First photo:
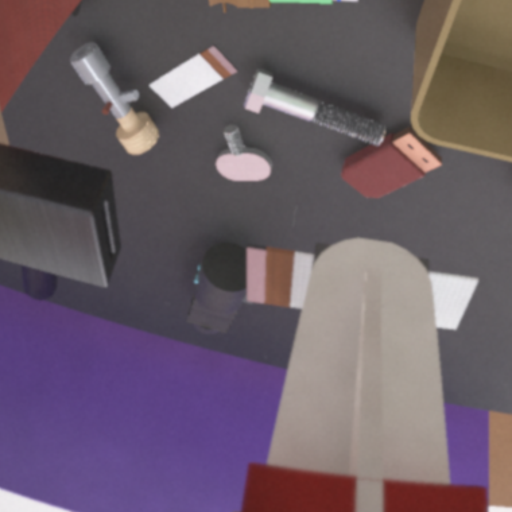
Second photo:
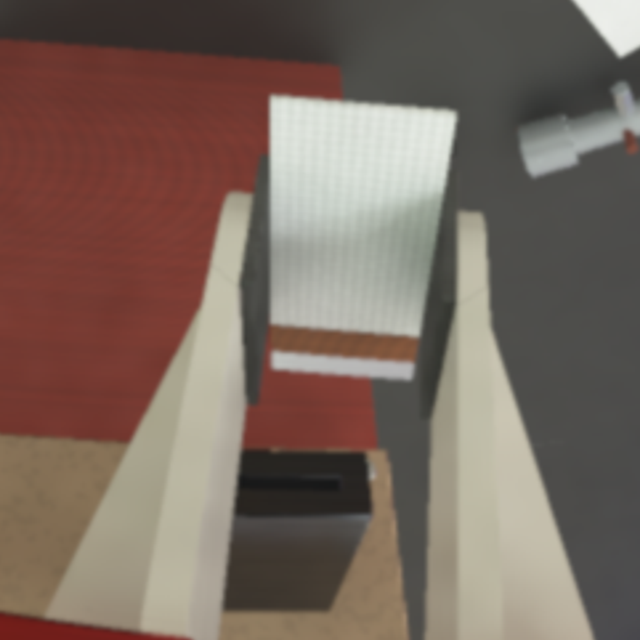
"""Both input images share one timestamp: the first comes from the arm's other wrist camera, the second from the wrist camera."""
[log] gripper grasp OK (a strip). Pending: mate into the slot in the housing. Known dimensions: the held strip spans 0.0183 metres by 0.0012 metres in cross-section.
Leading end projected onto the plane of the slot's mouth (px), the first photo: (112, 241)
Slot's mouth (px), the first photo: (108, 232)
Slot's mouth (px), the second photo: (277, 482)
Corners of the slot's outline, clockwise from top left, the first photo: (106, 201), (114, 252), (111, 260), (102, 210)
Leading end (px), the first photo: (247, 273)
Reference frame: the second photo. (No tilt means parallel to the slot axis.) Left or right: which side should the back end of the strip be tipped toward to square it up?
Right
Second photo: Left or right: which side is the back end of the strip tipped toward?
Left
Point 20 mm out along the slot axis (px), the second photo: (294, 417)
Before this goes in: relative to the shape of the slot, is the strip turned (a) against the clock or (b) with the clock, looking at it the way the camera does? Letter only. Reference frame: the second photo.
b
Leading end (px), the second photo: (342, 370)
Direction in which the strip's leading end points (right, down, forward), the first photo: [-0.98, -0.15, -0.11]
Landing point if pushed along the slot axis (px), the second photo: (309, 476)
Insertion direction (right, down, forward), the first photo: [-0.95, -0.22, -0.20]
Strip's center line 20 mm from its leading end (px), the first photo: (338, 287)
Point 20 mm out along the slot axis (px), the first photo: (197, 254)
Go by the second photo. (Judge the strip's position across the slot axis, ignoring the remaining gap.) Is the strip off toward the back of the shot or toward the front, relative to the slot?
Toward the back
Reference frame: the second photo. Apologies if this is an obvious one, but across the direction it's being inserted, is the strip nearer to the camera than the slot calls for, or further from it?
further
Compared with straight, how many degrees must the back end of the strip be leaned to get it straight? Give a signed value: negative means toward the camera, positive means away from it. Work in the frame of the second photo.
+2.0°
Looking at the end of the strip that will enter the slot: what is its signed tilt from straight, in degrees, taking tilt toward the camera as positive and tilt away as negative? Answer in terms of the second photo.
-2.0°
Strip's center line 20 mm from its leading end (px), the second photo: (349, 280)
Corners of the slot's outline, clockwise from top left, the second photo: (214, 474), (339, 477), (340, 489), (214, 486)
